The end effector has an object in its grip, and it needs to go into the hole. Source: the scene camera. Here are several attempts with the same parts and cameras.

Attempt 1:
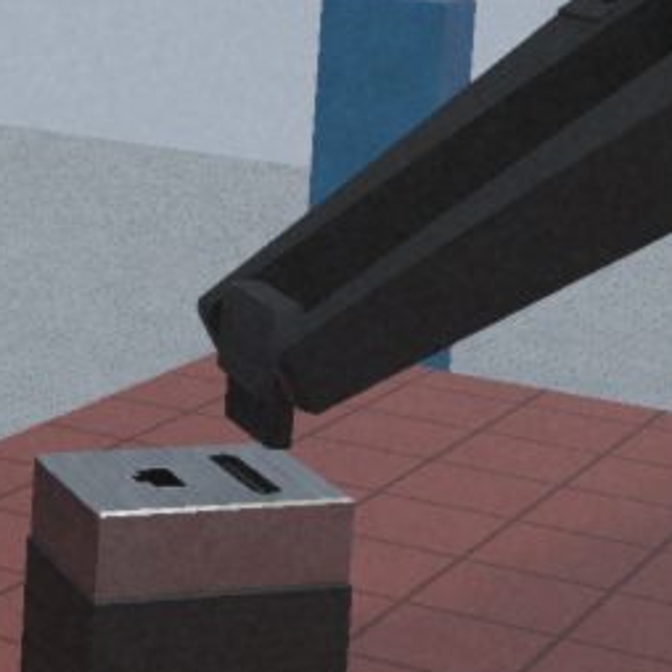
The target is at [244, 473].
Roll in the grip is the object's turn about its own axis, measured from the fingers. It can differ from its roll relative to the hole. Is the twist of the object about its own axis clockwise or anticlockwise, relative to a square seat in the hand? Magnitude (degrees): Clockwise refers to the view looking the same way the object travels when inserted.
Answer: clockwise, 2°
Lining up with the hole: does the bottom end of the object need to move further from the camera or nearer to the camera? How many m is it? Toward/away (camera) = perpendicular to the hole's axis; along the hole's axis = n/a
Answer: further, 0.005 m
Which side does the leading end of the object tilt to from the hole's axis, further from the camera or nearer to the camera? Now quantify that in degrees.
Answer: 0°
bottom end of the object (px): [257, 431]
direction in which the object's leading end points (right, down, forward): [-0.06, 0.99, 0.10]

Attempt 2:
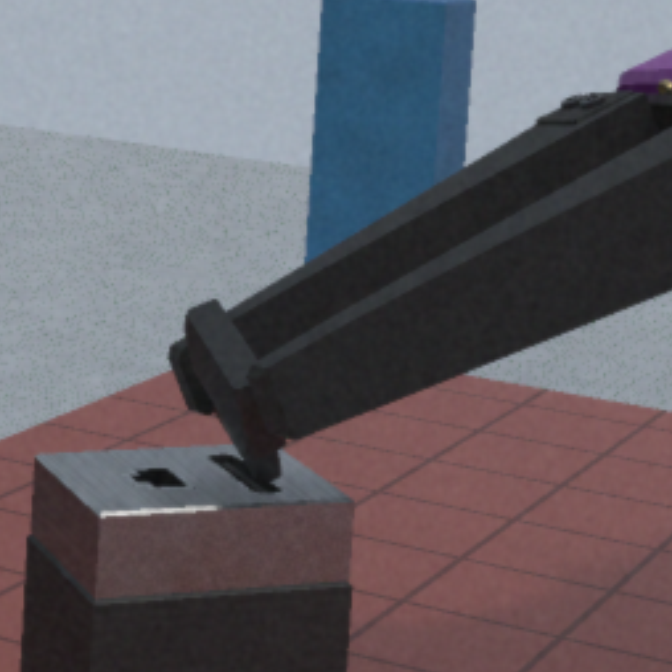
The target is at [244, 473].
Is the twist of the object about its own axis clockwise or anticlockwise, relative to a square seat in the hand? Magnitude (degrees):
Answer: clockwise, 11°
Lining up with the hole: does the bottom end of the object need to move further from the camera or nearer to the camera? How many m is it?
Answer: 0.000 m
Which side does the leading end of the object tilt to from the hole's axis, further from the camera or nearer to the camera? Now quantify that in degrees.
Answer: further, 34°
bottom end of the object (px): [245, 438]
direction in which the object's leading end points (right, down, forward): [0.17, 0.77, 0.61]

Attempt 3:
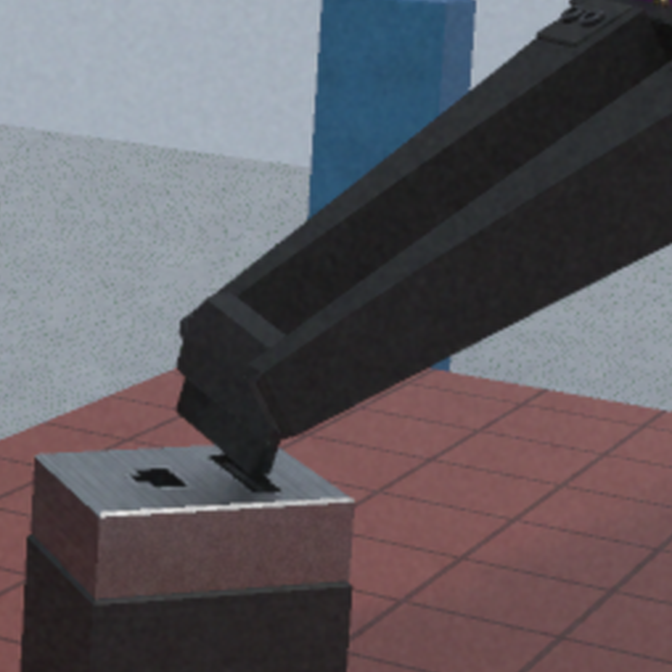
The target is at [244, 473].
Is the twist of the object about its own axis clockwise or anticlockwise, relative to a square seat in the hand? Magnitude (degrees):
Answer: anticlockwise, 24°
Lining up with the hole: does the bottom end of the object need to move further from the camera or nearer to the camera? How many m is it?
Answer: nearer, 0.006 m
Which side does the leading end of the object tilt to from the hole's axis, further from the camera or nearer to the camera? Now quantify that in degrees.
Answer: further, 16°
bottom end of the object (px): [222, 441]
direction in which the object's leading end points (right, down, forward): [-0.24, 0.89, 0.38]

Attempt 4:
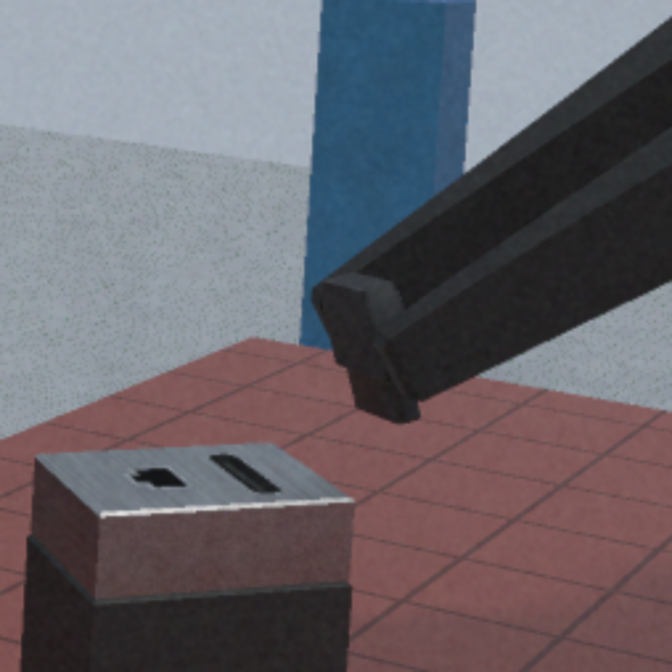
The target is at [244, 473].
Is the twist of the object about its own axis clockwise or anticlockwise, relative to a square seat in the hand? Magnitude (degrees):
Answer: anticlockwise, 1°
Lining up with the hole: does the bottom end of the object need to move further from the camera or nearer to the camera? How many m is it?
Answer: nearer, 0.012 m
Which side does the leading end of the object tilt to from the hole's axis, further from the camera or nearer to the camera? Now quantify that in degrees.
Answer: nearer, 2°
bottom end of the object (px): [388, 413]
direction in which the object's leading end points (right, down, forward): [0.23, 0.97, 0.04]

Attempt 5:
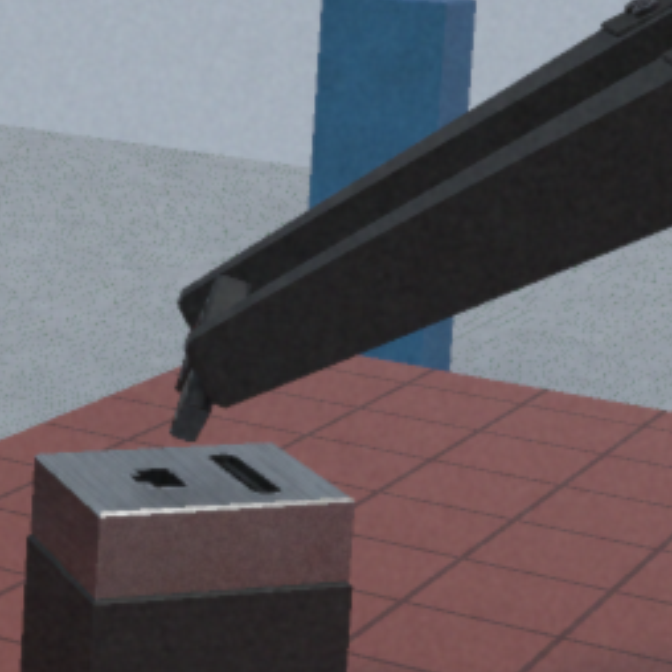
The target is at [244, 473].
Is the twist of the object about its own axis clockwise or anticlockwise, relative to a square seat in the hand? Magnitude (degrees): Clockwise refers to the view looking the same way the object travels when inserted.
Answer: clockwise, 4°
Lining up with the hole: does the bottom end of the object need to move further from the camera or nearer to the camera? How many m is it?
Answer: further, 0.005 m
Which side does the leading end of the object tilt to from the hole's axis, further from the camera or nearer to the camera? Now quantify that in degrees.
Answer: nearer, 32°
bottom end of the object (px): [189, 424]
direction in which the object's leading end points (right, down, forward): [-0.28, 0.86, -0.41]

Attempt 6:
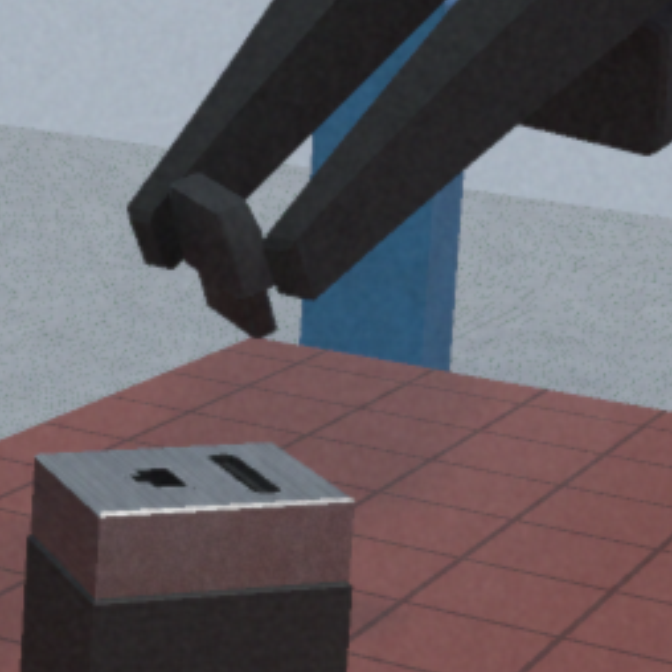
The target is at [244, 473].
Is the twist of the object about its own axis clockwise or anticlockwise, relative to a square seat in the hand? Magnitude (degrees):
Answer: clockwise, 28°
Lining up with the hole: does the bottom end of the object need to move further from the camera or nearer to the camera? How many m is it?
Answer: nearer, 0.004 m
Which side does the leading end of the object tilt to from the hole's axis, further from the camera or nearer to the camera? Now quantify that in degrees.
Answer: further, 12°
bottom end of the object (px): [241, 317]
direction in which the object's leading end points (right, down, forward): [0.26, 0.93, 0.28]

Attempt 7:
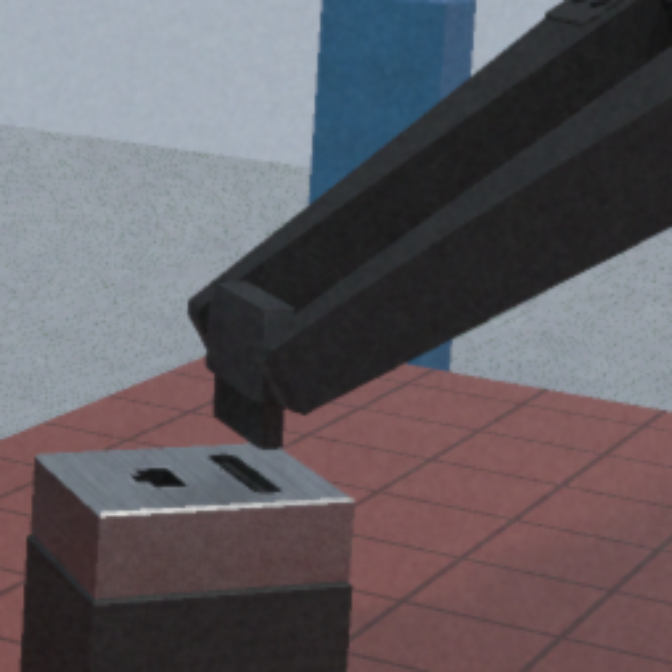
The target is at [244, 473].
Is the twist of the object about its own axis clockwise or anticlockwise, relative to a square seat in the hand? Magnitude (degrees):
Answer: 0°
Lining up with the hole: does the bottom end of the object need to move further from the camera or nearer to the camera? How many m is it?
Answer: 0.000 m
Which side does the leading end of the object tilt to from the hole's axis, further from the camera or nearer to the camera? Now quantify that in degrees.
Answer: 0°
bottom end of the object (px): [246, 431]
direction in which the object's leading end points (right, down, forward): [-0.06, 0.99, 0.10]

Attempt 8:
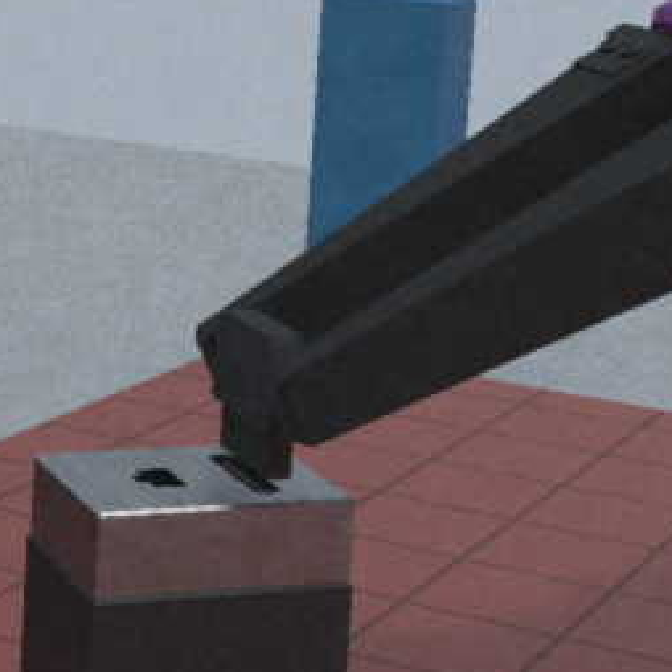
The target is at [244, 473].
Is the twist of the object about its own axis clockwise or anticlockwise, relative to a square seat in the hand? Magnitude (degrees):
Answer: 0°
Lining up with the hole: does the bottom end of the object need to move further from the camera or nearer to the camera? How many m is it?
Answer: further, 0.009 m
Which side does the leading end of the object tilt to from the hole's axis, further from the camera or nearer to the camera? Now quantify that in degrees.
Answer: nearer, 1°
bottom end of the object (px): [254, 461]
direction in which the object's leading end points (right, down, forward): [-0.05, 0.99, 0.09]
